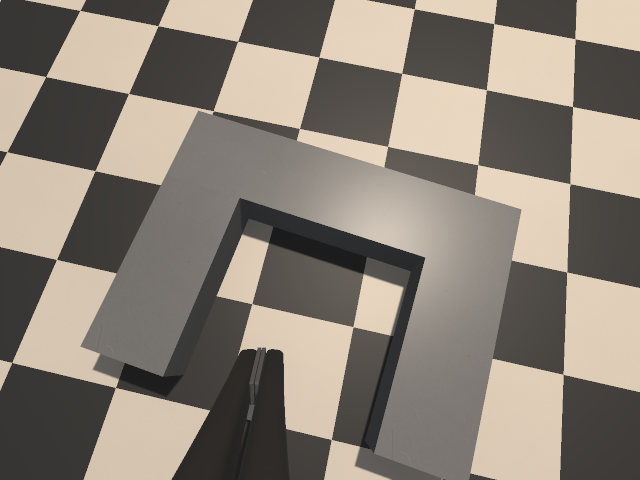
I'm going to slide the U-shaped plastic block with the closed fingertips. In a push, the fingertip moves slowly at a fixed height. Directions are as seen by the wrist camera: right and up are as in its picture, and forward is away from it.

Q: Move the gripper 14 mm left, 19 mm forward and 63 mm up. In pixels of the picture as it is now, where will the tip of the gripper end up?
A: (233, 178)

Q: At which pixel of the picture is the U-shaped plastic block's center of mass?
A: (322, 258)

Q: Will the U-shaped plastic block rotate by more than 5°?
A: Yes

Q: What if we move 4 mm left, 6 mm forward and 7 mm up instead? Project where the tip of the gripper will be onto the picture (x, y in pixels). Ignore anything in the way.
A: (252, 331)
